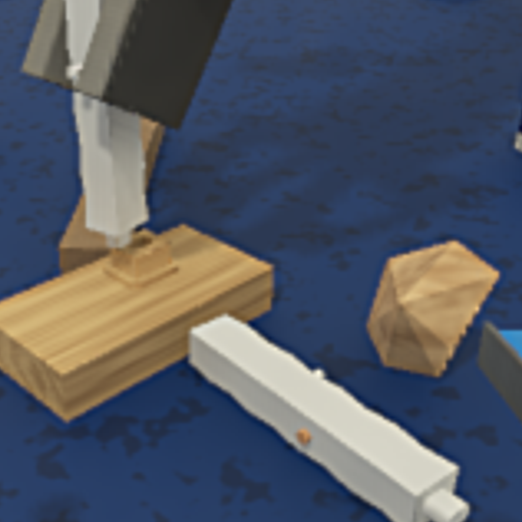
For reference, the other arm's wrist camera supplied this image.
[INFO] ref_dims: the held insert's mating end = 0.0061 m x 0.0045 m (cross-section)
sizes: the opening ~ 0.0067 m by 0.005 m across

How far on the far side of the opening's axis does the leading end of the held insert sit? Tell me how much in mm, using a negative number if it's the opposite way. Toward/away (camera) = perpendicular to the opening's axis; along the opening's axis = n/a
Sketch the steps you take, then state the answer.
Tip at [119, 242], opening at [140, 242]
Gap along the axis ≈ 2.1 mm
Pushed straight in, it lands at [119, 250]
Its miss has a component of 6.7 px toward the camera
Scale that way ≈ 1.87 px/mm
Offset = 6.7 / 1.87 = 3.6 mm
Answer: -3.6

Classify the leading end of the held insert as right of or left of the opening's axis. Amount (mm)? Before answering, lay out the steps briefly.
Tip at [119, 242], opening at [140, 242]
Gap along the axis ≈ 2.1 mm
Pushed straight in, it lands at [119, 250]
Its miss has a component of 21.0 px left
Scale that way ≈ 4.03 px/mm
Offset = 21.0 / 4.03 = 5.2 mm
Answer: Left, 5.2 mm

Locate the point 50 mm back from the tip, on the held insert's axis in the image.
[102, 35]

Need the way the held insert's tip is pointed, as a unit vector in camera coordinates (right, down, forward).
[0.03, 0.88, 0.47]

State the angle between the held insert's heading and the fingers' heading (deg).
29°

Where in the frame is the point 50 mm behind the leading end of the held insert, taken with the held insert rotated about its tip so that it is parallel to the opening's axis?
[107, 36]
